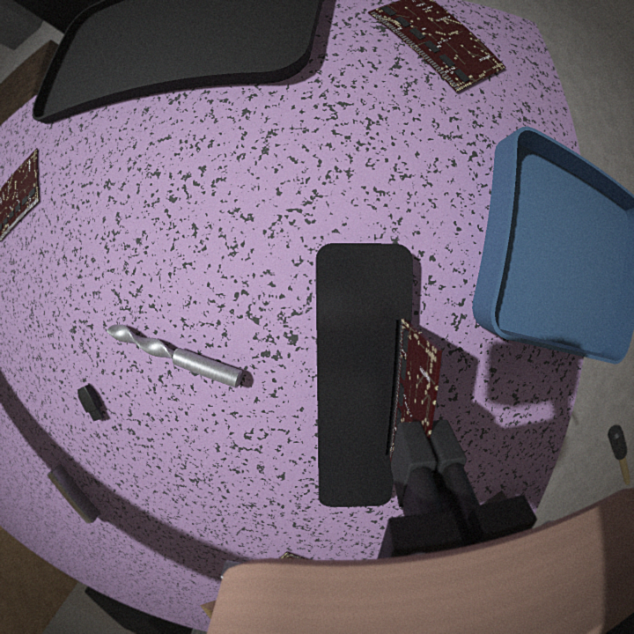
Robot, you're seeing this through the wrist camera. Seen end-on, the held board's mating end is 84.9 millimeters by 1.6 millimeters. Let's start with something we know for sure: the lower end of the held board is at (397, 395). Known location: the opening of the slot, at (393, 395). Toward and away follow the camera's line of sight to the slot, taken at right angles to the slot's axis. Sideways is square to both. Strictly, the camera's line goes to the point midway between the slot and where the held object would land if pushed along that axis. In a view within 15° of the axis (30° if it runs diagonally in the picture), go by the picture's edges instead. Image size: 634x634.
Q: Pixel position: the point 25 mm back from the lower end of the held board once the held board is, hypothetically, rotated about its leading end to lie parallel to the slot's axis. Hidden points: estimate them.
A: (408, 417)
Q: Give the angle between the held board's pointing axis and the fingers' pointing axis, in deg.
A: 7 deg
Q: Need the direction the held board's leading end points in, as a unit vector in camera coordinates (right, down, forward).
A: [0.06, -0.18, 0.98]
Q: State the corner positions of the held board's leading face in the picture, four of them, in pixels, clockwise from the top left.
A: (401, 322), (404, 322), (392, 454), (389, 454)
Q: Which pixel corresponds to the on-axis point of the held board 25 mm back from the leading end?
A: (407, 417)
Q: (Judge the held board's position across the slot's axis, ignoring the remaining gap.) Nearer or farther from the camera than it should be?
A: nearer
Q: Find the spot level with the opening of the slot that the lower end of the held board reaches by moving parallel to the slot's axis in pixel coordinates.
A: (396, 391)
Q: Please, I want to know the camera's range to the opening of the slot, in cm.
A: 17.0 cm
